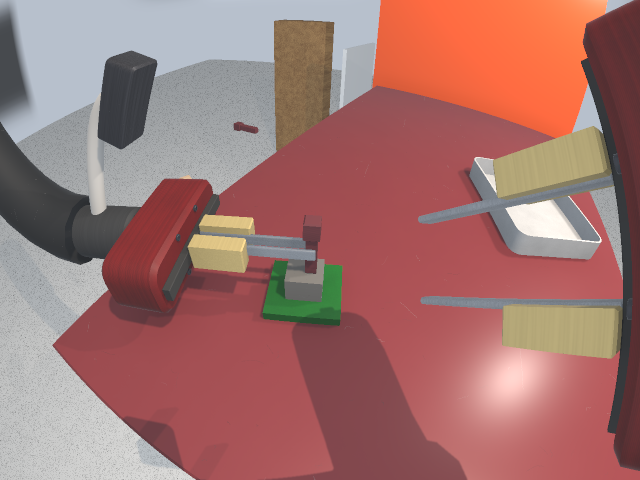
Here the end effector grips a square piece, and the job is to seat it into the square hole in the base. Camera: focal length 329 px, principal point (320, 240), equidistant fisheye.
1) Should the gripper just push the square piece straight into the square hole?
Yes. It's lined up and straight, so push it straight in.
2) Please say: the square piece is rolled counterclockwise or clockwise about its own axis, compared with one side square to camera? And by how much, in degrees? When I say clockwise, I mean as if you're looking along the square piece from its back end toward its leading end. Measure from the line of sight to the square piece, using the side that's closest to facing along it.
Can't tell exactly from this view: somewhere between 27 deg clockwise and 2 deg counterclockwise. A closer look or another angle would help.
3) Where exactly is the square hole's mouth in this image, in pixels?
(311, 269)
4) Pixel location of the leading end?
(311, 269)
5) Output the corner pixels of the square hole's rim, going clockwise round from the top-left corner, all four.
(305, 264), (317, 265), (316, 274), (304, 273)
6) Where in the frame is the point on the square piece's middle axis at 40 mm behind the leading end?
(312, 227)
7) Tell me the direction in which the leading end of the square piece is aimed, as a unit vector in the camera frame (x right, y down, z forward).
[-0.04, 0.75, 0.66]
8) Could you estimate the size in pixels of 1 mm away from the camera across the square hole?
1.0
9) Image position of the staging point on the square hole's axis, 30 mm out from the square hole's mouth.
(311, 239)
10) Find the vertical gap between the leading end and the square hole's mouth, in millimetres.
0 mm
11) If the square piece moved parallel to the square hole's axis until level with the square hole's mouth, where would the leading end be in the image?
(311, 269)
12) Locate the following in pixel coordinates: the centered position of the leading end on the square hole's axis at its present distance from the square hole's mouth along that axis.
(311, 269)
